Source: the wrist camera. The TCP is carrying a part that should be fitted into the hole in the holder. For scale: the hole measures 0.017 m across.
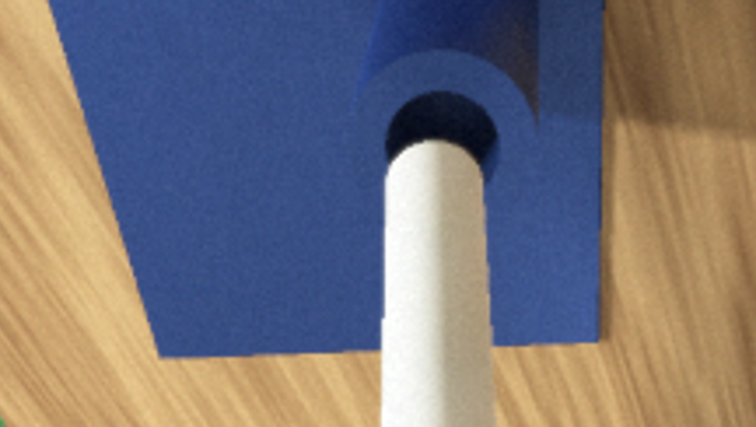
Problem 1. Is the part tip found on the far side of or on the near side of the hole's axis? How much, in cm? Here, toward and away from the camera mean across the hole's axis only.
near side, 0.23 cm

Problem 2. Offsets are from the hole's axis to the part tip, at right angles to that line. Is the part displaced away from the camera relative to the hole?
No

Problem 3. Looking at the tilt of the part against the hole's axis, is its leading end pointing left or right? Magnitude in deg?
left, 5 deg

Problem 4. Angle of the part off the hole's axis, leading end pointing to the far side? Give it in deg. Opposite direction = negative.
-6

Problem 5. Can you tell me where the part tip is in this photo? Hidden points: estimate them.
(434, 185)

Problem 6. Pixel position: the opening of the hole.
(442, 148)

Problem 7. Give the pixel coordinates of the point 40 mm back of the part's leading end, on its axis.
(438, 388)

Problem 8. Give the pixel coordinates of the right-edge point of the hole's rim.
(499, 157)

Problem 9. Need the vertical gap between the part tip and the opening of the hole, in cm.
1.56 cm

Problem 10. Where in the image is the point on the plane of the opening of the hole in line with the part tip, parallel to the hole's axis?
(441, 133)
